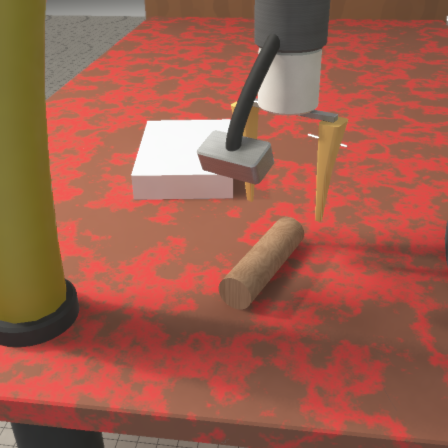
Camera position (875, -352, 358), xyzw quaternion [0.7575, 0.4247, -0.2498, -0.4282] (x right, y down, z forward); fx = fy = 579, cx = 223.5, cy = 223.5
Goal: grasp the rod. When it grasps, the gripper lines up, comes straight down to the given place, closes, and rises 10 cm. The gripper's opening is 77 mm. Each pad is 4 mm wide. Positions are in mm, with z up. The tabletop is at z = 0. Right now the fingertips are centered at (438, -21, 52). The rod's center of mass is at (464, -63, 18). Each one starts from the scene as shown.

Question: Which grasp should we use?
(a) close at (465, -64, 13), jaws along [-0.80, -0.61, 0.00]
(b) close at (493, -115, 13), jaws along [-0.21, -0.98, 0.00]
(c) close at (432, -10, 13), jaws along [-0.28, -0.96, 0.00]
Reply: (a)

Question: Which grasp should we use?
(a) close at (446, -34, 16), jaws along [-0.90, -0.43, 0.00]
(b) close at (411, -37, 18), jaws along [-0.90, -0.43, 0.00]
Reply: (a)

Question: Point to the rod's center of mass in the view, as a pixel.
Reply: (264, 259)
